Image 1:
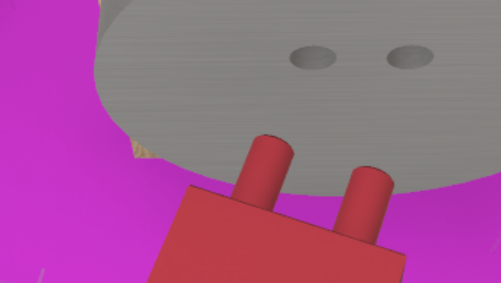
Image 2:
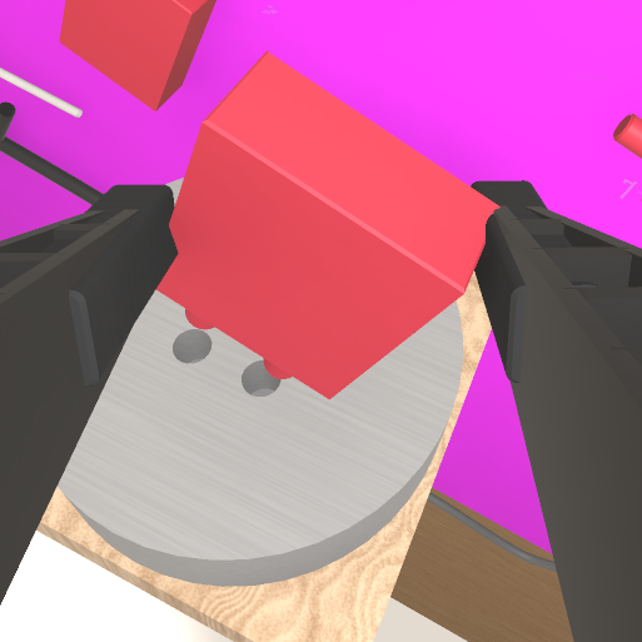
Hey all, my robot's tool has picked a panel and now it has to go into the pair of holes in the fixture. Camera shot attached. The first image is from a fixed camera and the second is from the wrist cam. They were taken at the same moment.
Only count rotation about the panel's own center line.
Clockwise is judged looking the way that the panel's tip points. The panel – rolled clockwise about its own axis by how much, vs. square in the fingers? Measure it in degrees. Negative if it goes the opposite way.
26
